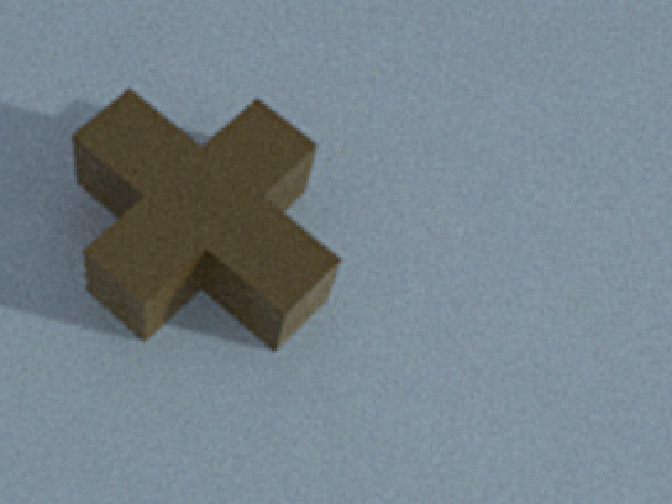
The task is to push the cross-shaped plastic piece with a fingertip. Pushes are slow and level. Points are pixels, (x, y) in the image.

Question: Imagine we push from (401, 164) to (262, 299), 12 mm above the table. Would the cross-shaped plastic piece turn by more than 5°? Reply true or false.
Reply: true
